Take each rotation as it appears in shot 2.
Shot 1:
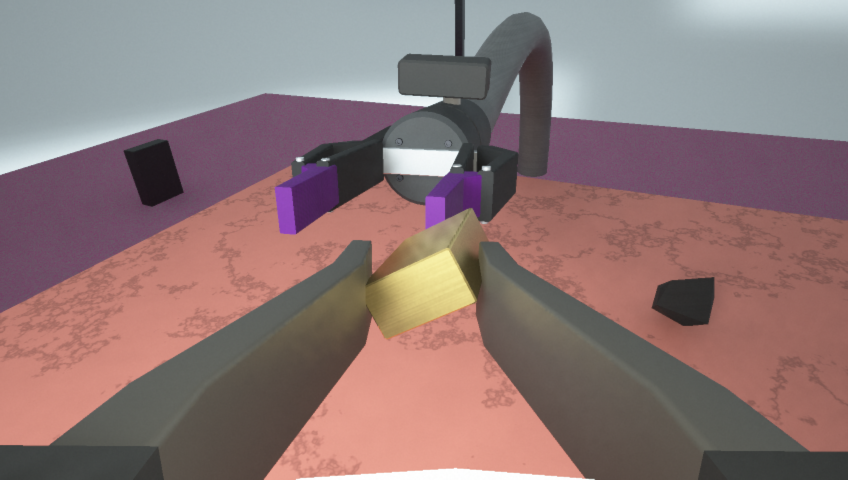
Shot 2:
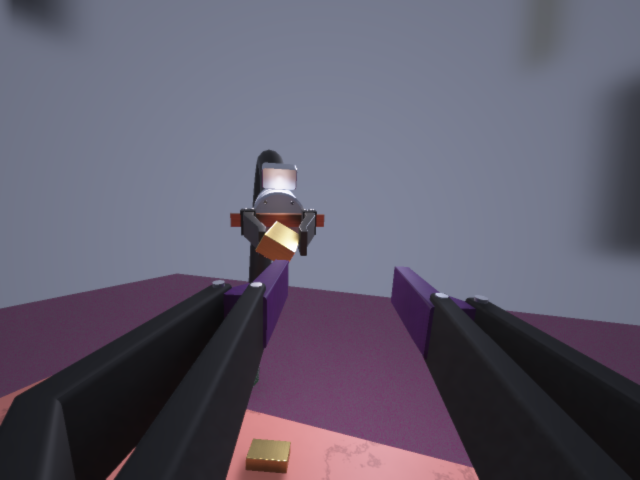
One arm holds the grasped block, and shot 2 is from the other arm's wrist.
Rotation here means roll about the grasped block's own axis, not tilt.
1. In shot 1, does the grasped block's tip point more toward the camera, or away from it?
away
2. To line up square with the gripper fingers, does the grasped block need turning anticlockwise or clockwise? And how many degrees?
29 deg anticlockwise
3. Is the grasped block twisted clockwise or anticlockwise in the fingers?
clockwise
